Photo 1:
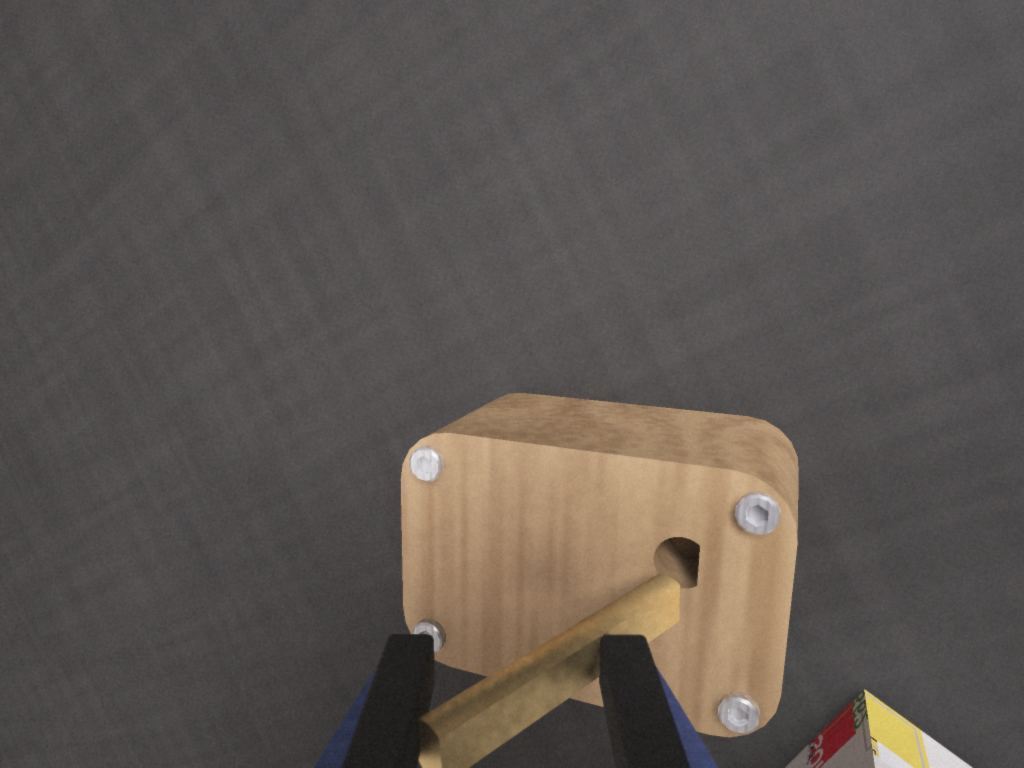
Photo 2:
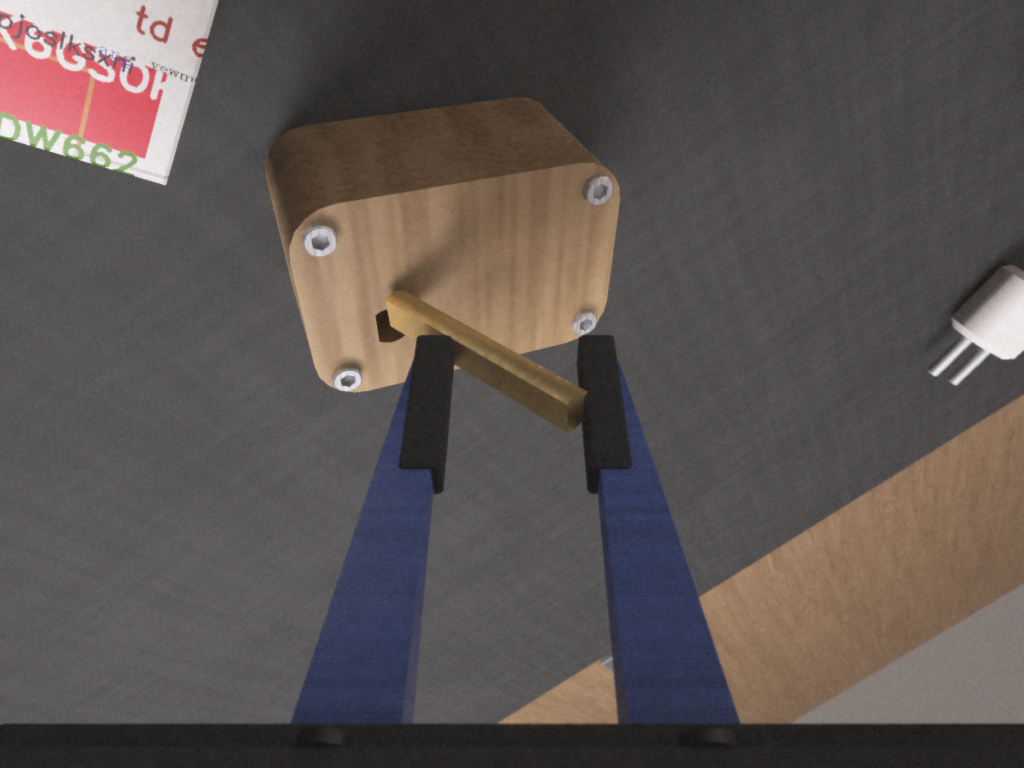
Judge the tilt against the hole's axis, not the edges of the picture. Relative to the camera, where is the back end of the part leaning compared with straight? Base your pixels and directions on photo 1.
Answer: Away from the camera

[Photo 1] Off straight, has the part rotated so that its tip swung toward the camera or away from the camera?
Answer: Toward the camera

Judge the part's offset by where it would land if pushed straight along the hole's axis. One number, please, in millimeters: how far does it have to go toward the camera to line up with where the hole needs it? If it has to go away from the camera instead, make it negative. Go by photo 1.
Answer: +5.2 mm

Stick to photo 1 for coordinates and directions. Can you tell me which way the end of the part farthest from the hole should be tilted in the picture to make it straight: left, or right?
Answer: Right
